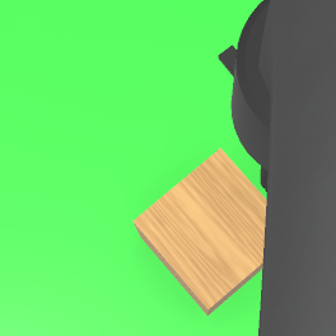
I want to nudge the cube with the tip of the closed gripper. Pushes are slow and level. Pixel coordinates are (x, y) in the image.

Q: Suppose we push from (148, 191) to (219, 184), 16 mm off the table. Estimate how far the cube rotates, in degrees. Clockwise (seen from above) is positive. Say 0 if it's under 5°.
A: 22
